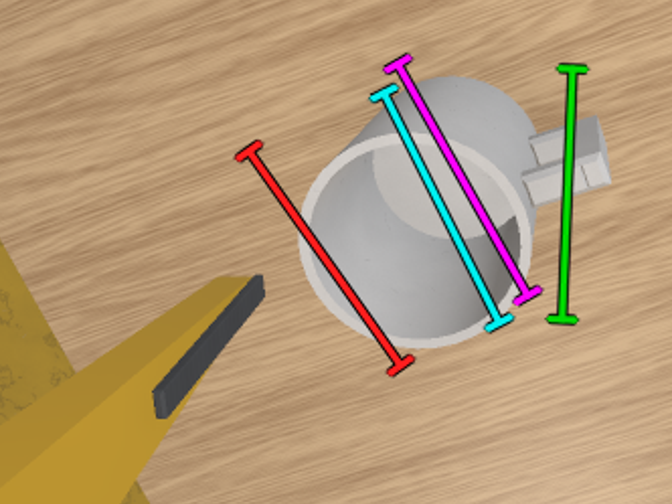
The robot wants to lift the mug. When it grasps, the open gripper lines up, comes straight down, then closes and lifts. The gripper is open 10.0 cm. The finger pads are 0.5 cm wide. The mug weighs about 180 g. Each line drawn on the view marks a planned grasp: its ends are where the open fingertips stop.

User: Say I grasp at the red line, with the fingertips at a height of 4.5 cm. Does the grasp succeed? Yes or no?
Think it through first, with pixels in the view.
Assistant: Open fingertips: [248, 151] and [400, 365]
Way in: clear.
Between the pads: nothing. They close 0.8 cm to the side of it.
Answer: No
